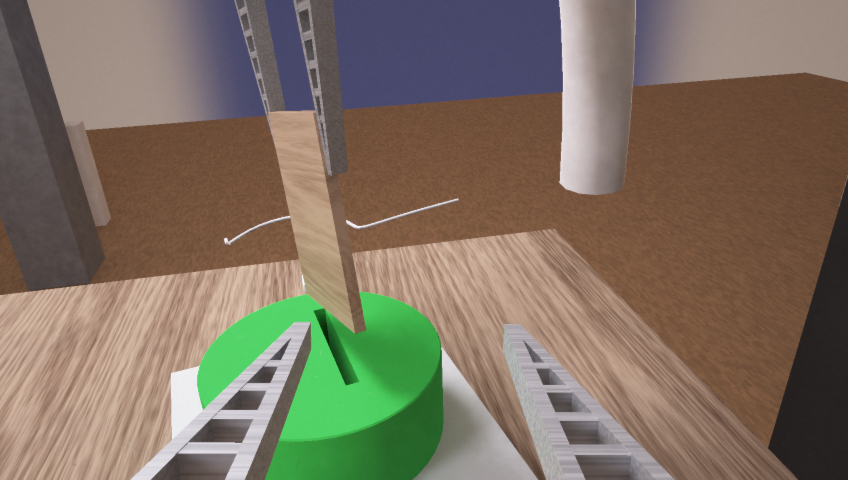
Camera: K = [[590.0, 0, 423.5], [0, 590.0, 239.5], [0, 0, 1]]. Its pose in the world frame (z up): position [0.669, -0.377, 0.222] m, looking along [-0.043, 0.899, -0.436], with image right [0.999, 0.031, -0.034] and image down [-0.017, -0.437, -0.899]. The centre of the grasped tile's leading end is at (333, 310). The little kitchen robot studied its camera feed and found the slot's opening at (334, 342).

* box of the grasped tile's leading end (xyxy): [306, 291, 366, 334]
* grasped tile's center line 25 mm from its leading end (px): (324, 262)
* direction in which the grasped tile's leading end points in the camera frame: [0.14, 0.95, 0.28]
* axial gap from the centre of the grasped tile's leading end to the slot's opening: 18.8 mm
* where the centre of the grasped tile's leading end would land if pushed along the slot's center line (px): (337, 341)
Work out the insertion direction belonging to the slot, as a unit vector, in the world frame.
[0.00, 0.00, -1.00]
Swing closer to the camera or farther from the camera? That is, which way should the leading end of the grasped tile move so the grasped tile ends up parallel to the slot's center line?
farther
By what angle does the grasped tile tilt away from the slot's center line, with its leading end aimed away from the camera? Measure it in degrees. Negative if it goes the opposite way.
-10
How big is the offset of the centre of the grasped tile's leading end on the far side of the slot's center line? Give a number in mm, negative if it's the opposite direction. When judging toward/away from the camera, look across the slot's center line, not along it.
0.4
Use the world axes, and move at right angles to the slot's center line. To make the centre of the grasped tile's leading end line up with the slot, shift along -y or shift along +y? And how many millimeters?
0.7 mm -y
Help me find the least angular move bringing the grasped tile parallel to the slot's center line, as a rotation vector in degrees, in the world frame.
[9, 6, 0]
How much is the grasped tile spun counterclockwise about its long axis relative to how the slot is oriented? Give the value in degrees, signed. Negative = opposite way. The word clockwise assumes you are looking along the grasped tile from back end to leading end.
8
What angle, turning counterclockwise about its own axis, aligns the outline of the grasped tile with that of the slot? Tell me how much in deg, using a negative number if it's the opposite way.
-8
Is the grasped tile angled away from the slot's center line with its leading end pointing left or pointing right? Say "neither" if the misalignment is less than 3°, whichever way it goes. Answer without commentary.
right
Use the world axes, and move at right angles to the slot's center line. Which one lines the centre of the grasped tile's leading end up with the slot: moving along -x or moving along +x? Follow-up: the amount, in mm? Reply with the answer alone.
1.5 mm -x
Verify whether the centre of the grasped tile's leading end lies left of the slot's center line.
no
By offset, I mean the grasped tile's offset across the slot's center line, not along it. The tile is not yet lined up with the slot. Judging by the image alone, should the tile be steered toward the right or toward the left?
Toward the left
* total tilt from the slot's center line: 11°
